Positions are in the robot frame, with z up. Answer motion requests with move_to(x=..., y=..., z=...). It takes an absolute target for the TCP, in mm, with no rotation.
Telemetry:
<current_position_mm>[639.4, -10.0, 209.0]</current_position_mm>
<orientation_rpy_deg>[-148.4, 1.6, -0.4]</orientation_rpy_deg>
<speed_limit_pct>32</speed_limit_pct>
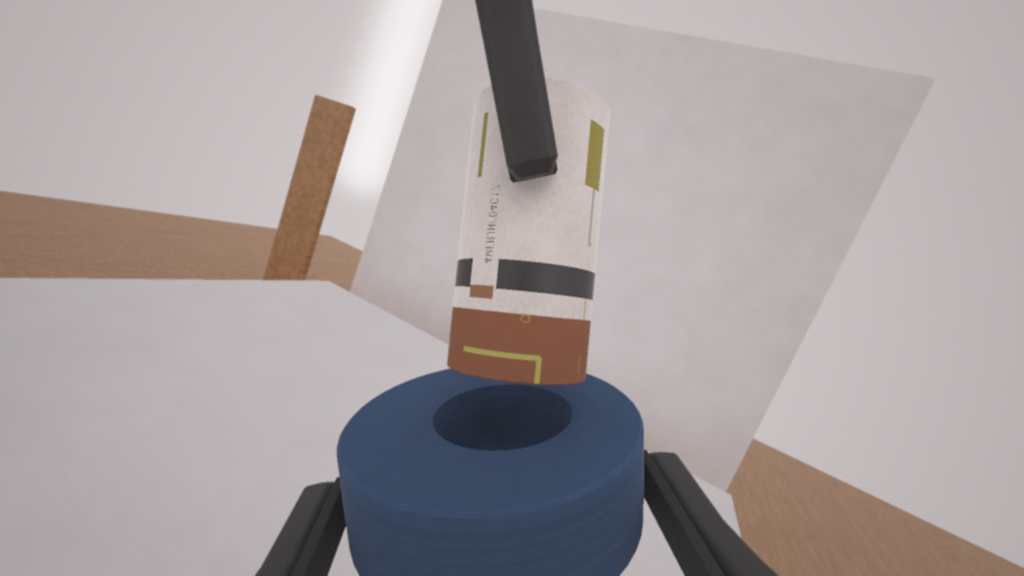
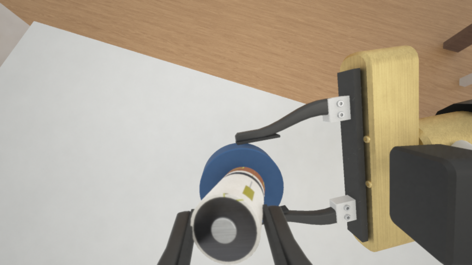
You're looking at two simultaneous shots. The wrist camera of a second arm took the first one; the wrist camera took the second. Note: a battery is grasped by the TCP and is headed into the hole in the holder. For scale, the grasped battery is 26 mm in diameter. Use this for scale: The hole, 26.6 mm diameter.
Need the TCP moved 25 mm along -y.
move_to(x=639.4, y=-35.0, z=209.0)
